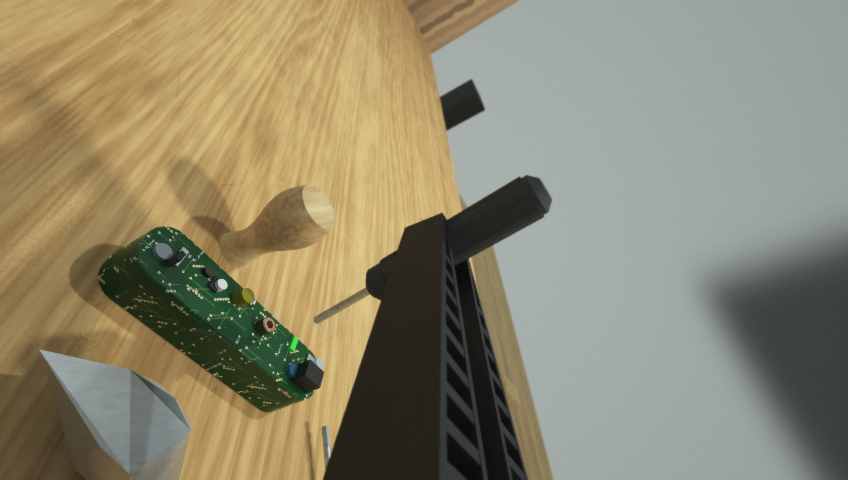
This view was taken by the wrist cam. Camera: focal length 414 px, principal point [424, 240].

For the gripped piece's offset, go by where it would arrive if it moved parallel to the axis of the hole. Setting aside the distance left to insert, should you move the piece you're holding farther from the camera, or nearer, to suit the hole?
Nearer
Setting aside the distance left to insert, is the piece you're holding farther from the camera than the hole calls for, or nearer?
Farther
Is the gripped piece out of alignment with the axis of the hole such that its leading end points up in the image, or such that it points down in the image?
down
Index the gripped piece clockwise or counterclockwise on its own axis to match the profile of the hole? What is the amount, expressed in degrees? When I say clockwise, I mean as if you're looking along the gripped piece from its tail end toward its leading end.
Unclear from this view: somewhere between 19° clockwise and 23° counterclockwise. I'd look again from closer, or from another side.
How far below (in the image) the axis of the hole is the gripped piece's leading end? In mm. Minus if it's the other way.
6
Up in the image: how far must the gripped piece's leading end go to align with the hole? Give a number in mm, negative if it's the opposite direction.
6
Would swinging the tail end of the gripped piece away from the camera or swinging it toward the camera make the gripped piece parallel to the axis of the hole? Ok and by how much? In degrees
away, 4°
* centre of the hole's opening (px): [269, 324]
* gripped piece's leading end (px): [315, 320]
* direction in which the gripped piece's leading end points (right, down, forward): [-0.80, 0.48, 0.36]
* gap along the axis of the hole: 19 mm
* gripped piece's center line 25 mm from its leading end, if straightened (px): [364, 299]
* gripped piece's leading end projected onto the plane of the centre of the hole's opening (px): [282, 335]
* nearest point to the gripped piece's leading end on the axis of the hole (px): [303, 309]
